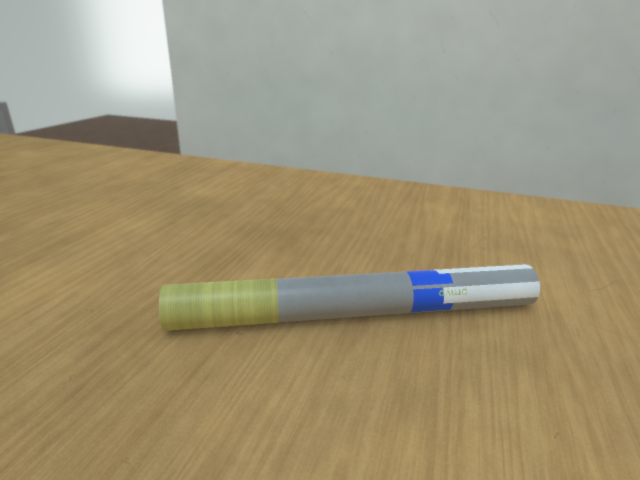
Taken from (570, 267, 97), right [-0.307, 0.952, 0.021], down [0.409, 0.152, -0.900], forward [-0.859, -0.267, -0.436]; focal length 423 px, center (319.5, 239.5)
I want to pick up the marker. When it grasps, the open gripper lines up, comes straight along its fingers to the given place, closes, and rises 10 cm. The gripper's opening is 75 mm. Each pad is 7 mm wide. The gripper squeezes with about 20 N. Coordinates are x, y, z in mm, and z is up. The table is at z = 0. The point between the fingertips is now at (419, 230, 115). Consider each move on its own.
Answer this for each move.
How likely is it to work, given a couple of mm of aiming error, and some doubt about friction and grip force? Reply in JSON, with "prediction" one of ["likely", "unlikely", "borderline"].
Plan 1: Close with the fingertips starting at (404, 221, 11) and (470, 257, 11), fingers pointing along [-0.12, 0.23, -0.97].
{"prediction": "borderline"}
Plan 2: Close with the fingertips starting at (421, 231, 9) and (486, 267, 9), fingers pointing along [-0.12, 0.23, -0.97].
{"prediction": "likely"}
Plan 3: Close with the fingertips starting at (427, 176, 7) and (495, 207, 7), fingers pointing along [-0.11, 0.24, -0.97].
{"prediction": "likely"}
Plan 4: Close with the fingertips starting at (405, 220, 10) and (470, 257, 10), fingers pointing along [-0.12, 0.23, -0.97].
{"prediction": "likely"}
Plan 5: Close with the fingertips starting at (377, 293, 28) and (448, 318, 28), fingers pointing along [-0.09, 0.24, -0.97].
{"prediction": "unlikely"}
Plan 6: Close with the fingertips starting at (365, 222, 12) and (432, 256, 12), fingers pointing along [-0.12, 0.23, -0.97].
{"prediction": "unlikely"}
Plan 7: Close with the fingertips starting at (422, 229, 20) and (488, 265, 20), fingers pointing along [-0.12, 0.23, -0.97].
{"prediction": "unlikely"}
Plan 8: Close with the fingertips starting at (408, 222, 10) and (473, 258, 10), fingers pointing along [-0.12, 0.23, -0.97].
{"prediction": "likely"}
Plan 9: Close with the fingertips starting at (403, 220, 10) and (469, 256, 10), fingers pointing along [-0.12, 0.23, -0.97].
{"prediction": "likely"}
